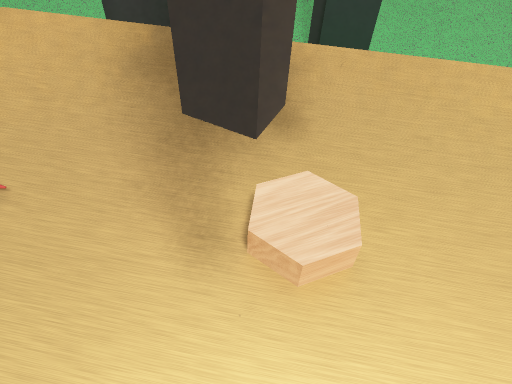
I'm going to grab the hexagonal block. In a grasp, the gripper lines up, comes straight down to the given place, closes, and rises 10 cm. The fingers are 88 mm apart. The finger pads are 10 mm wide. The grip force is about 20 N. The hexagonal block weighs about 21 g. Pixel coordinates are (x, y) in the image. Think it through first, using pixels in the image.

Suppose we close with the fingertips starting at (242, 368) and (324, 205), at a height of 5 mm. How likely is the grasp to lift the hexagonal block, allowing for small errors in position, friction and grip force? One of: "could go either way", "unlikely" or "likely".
Way in: a finger hits the hexagonal block at (338, 191).
Answer: unlikely
